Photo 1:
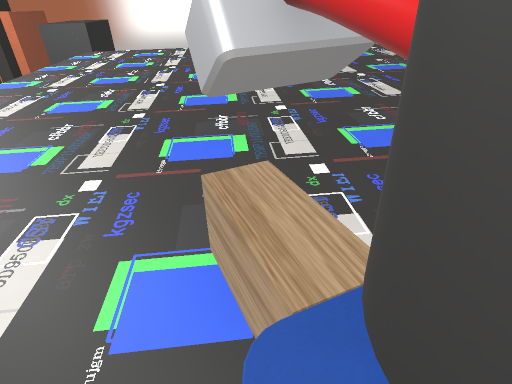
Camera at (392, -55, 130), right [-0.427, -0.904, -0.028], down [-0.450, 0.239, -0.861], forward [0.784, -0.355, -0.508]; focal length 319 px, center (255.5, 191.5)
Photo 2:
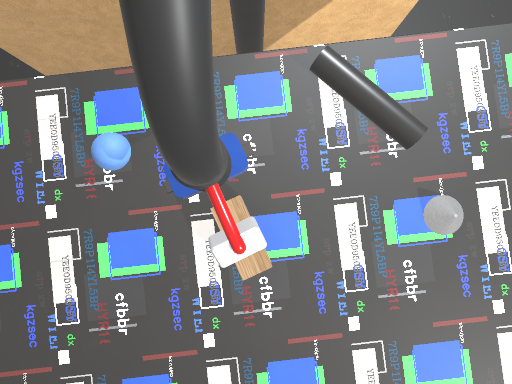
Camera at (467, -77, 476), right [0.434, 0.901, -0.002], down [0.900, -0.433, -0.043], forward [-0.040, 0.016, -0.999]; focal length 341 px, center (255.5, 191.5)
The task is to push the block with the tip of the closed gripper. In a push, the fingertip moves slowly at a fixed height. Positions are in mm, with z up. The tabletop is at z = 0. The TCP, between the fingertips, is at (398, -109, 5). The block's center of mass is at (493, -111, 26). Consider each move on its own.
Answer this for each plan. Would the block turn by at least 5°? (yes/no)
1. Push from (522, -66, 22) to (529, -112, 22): yes
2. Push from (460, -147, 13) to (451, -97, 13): yes
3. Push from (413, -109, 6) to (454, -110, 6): no
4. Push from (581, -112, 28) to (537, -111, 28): no
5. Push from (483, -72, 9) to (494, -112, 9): no
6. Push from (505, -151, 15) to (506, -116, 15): yes
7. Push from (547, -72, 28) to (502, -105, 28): yes
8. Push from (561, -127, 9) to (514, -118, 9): no
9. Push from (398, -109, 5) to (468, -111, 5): no
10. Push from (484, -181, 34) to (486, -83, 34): yes
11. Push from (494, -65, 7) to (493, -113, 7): no
